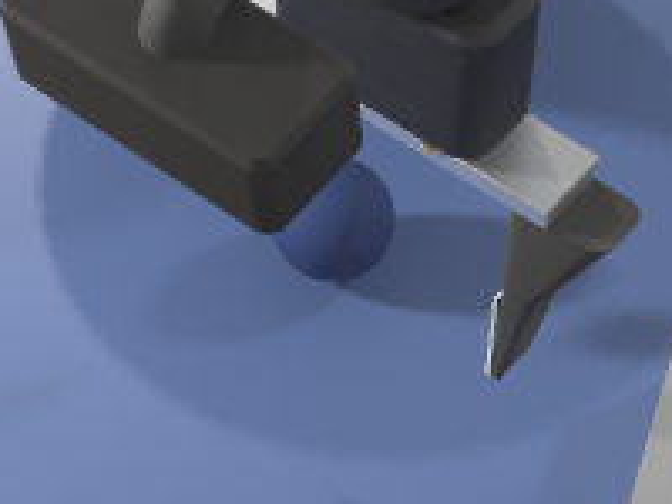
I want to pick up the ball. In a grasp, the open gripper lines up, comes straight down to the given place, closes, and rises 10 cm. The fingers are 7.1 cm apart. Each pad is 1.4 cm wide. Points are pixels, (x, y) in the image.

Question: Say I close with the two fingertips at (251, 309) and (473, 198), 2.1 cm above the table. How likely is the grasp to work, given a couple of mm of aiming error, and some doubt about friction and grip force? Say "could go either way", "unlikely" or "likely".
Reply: unlikely
